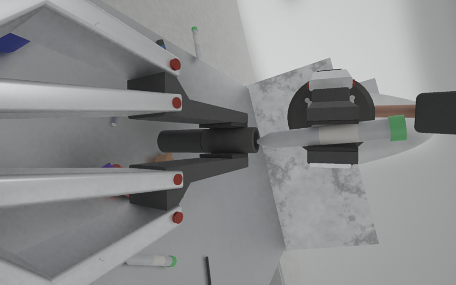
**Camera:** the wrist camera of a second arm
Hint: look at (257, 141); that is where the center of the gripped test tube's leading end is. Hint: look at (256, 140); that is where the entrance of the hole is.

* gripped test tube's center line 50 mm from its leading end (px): (349, 132)
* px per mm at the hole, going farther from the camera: 0.5
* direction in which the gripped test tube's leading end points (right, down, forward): [-0.87, 0.09, 0.48]
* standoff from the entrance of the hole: 0.3 mm
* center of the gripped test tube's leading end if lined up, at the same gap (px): (256, 140)
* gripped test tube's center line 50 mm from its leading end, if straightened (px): (350, 140)
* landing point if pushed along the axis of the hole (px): (257, 141)
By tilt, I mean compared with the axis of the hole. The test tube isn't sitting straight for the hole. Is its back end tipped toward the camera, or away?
Toward
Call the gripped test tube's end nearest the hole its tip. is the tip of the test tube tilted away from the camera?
yes
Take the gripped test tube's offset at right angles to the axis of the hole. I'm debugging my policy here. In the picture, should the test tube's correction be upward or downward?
Upward
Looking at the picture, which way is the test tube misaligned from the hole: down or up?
Down
